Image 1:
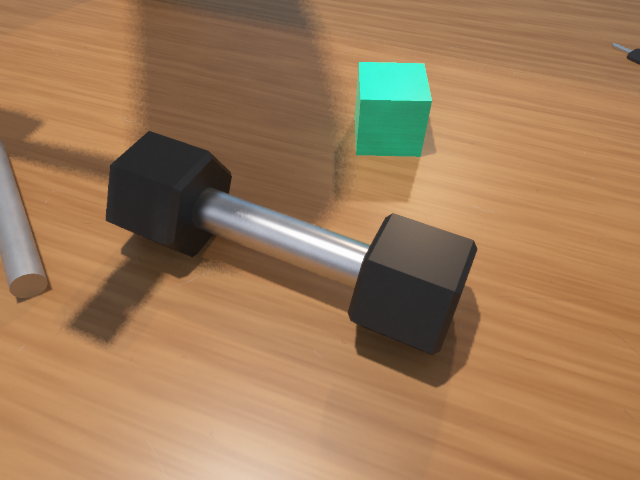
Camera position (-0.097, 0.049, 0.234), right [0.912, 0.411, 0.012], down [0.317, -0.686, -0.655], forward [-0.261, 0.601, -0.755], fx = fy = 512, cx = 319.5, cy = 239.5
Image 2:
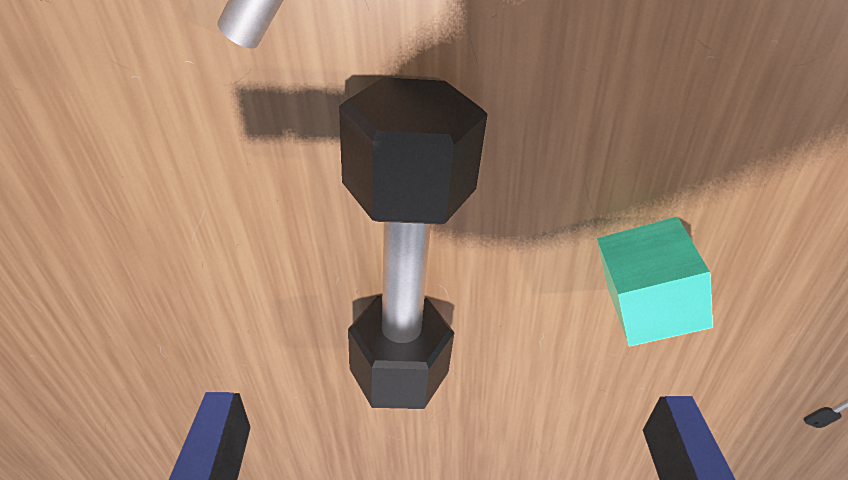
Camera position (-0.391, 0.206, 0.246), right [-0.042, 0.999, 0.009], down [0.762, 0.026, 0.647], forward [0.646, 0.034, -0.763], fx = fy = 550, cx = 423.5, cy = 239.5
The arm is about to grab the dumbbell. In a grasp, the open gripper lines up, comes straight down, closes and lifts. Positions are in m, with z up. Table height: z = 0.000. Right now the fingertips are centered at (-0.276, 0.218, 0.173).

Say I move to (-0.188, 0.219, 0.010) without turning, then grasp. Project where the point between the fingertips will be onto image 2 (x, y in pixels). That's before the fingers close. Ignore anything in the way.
(428, 243)

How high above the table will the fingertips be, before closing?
0.010 m

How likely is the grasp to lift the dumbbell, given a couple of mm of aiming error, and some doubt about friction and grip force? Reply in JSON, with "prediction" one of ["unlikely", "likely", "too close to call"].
{"prediction": "likely"}
